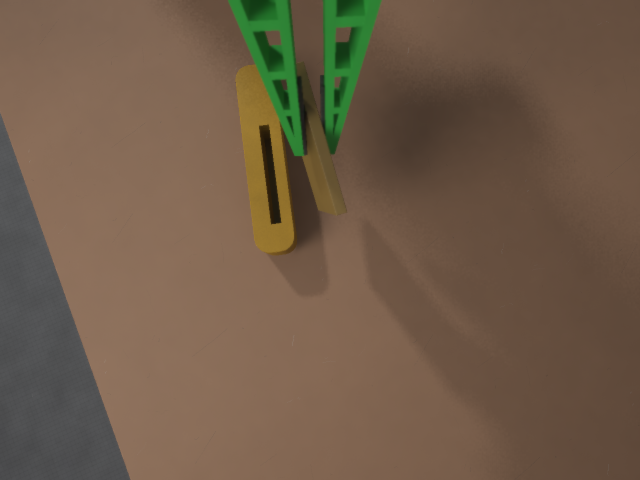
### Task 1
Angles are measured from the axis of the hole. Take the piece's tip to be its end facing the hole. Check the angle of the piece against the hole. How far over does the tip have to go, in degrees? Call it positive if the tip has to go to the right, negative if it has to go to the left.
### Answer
+3.8°

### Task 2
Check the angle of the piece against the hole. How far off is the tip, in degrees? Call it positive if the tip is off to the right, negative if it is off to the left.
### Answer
-3.8°

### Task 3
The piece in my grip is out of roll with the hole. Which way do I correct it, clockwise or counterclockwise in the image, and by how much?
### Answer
Clockwise, by 10.1°.

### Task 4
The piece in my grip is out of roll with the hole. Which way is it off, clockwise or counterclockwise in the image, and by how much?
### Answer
Counterclockwise, by 10.1°.

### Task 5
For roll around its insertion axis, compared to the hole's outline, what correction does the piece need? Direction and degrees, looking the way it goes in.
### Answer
Clockwise 10.1°

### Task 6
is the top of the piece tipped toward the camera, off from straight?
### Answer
yes

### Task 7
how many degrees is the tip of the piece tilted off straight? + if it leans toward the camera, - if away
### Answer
-14.3°

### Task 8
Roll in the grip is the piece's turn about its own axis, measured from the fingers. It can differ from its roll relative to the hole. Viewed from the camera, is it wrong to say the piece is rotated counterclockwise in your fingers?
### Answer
No

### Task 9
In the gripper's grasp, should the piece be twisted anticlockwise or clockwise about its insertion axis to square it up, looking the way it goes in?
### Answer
Clockwise

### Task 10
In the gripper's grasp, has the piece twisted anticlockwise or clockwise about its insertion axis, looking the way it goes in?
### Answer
Anticlockwise

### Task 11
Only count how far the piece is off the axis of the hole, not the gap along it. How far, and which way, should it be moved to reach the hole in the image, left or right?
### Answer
23.5 mm left

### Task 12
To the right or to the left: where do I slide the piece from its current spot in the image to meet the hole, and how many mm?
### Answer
To the left, 23.5 mm
